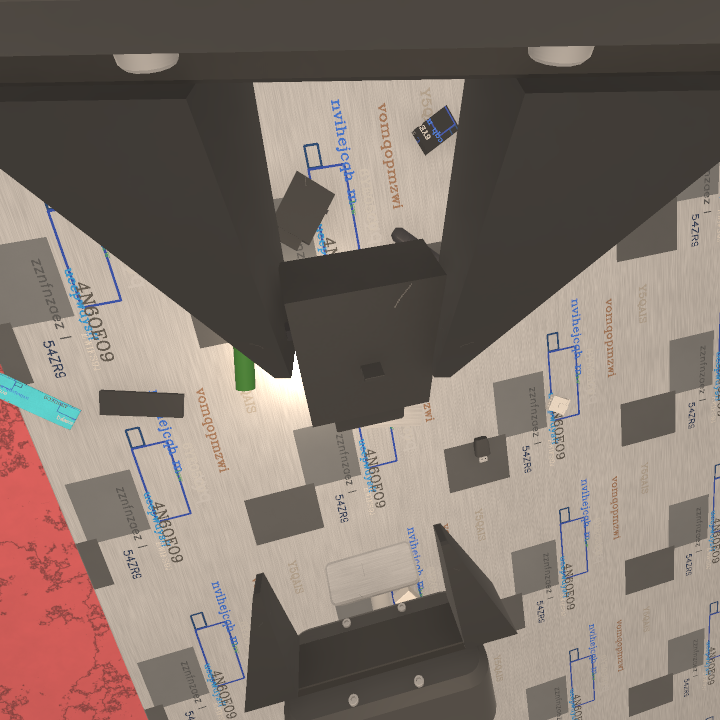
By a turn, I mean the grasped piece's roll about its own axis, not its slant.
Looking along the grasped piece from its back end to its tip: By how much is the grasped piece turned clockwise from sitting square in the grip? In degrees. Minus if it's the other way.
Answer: -14
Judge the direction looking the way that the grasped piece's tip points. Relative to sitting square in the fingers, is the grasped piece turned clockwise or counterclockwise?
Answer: counterclockwise
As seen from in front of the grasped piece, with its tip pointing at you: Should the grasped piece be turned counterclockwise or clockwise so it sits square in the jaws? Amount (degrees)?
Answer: 14° counterclockwise
